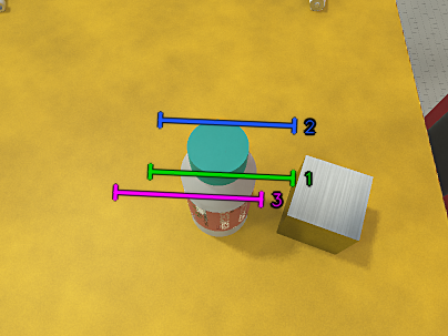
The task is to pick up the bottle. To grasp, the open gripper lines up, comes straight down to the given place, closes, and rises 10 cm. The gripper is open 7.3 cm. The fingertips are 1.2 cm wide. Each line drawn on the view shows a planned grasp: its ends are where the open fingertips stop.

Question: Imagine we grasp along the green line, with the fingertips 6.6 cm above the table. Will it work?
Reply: Yes.
